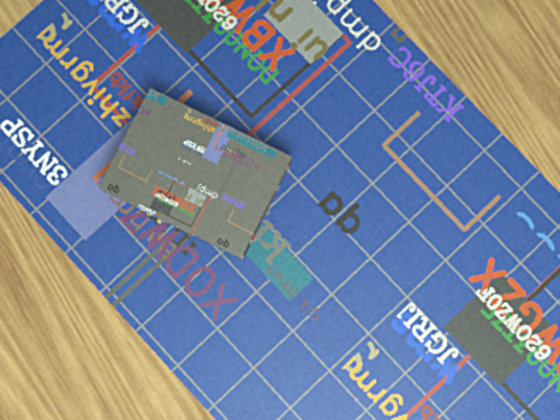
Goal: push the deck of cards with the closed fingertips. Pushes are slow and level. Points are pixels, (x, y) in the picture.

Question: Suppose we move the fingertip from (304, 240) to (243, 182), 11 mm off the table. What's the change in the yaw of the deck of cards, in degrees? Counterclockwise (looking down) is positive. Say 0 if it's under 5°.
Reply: 14
